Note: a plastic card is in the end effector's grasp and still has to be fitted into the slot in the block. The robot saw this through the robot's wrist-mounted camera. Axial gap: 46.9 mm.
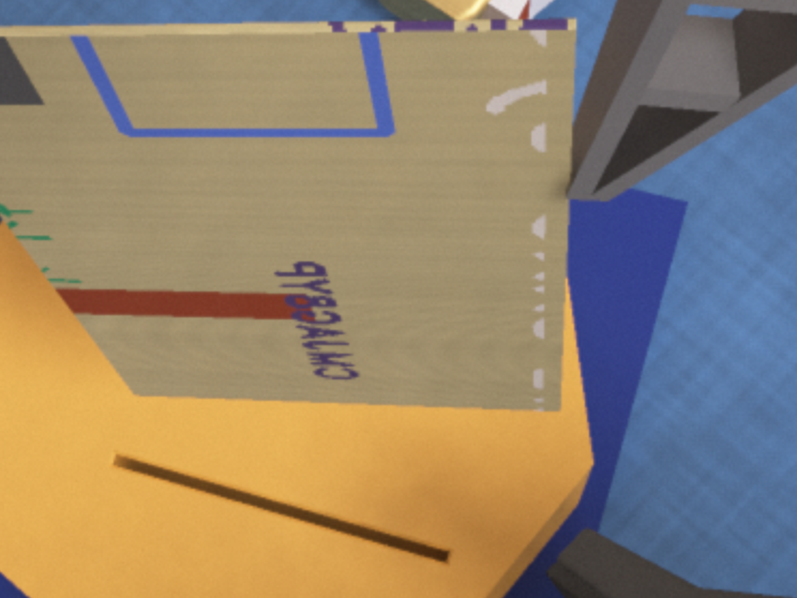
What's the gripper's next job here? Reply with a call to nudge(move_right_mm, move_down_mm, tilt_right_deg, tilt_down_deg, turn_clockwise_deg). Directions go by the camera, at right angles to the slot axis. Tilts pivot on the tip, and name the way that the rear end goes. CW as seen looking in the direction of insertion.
nudge(-14.0, 5.0, 2, 5, 13)
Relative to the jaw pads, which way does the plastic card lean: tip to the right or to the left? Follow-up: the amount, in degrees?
13 deg right
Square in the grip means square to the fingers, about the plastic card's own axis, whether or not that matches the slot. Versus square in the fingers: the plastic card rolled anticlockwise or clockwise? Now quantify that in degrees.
1 deg clockwise
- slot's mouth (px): (276, 506)
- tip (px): (341, 400)
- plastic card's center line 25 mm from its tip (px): (315, 328)
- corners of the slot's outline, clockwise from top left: (118, 454), (446, 550), (442, 561), (114, 465)
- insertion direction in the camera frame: [0.15, 0.24, 0.96]
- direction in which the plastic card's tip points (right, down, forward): [0.18, 0.32, 0.93]
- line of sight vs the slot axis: 12 deg
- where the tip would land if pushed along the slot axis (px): (365, 472)
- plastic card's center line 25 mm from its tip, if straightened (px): (324, 346)
